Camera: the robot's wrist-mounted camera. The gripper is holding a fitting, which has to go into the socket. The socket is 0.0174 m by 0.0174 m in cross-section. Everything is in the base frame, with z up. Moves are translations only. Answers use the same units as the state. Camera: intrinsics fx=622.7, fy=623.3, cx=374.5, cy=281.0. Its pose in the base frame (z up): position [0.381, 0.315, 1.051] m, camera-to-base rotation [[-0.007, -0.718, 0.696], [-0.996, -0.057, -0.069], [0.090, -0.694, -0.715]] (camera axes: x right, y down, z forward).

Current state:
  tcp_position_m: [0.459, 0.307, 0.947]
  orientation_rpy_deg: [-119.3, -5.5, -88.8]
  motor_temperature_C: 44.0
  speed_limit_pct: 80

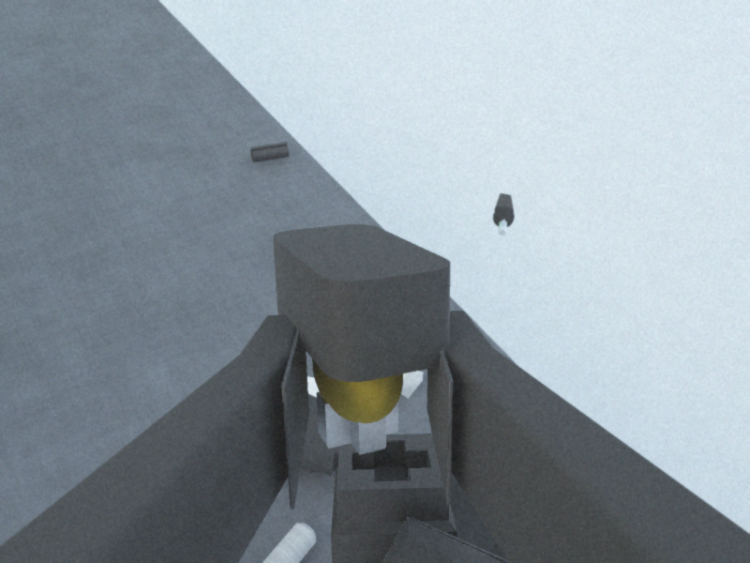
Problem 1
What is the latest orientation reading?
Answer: [-119.3, -5.5, -88.8]
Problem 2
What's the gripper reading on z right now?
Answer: 0.947
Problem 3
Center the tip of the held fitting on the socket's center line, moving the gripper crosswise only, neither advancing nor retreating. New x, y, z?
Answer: [0.468, 0.300, 0.942]
